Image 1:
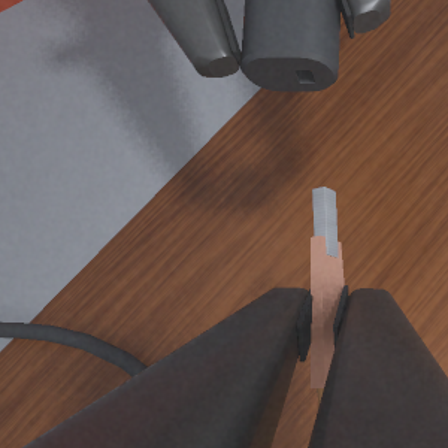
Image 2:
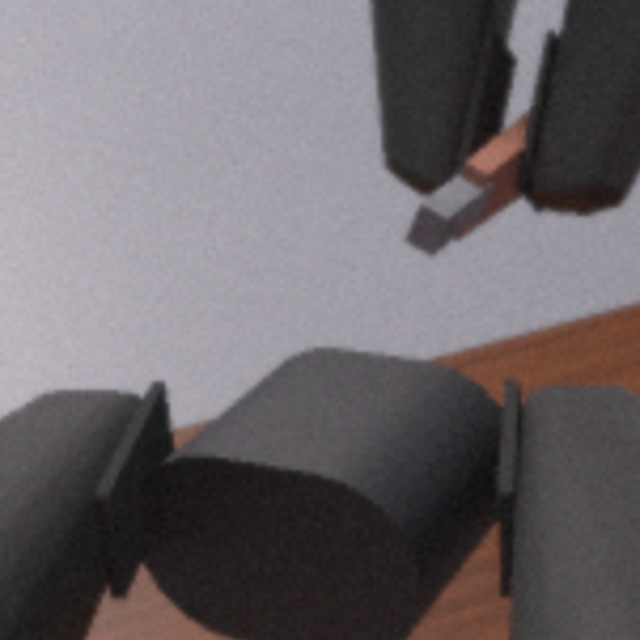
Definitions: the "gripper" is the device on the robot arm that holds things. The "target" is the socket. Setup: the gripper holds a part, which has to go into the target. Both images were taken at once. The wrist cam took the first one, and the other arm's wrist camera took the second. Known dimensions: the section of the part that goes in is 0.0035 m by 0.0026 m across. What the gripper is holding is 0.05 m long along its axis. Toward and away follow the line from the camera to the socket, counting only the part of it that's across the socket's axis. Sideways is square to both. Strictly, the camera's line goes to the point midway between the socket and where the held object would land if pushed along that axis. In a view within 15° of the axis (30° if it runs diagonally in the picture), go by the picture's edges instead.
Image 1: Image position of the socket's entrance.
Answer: [305, 77]

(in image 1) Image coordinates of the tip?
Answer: [324, 190]

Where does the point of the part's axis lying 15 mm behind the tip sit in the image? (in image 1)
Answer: [327, 276]

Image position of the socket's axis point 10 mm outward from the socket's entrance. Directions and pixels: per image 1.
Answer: [302, 127]

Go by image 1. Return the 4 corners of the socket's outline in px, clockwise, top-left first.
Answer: [295, 70], [311, 70], [314, 83], [299, 83]

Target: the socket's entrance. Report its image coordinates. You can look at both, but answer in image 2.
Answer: [353, 437]

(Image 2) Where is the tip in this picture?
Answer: [426, 230]

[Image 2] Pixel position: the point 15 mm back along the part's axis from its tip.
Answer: [485, 184]

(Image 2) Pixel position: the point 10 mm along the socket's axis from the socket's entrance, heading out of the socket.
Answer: [416, 375]

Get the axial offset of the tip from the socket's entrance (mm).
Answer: 24

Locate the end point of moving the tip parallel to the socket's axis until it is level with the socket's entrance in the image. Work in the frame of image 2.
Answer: [274, 354]

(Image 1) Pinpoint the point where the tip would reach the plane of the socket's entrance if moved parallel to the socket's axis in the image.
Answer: [329, 60]

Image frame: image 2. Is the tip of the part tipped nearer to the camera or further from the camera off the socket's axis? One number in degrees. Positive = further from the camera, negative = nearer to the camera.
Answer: -6

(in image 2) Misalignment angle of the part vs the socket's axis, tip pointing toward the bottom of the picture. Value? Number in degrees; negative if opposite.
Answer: 0

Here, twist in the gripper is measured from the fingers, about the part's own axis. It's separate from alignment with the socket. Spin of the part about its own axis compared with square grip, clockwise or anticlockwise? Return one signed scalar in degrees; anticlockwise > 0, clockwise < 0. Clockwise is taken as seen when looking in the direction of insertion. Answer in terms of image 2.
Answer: 25

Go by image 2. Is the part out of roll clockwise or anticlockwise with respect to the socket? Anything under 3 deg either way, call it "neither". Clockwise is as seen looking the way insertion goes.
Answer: Anticlockwise

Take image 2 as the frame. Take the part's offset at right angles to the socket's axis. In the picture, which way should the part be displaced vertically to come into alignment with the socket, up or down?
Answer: Down

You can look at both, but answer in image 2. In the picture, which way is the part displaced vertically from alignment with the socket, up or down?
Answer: Up
